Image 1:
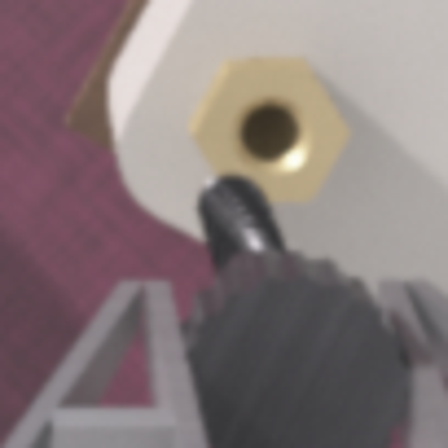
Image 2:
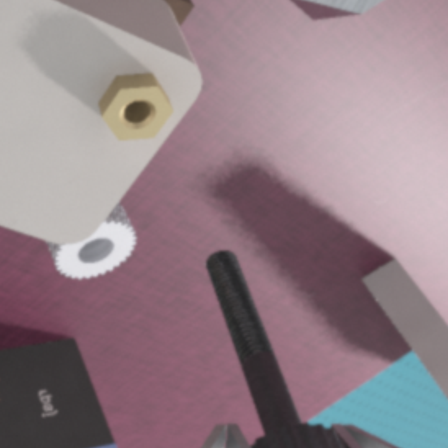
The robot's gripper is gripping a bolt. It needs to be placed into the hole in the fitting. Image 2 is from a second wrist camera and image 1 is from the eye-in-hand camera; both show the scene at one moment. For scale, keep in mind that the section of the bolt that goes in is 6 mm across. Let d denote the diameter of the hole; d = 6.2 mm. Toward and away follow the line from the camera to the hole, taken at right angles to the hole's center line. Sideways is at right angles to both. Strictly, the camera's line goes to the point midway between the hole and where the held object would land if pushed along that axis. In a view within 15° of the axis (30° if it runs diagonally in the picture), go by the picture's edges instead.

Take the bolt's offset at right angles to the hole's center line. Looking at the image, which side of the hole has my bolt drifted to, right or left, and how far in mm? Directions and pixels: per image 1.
Left, 8 mm

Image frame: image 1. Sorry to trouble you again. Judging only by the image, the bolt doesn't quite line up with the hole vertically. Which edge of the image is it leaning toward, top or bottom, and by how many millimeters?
Top, 3 mm
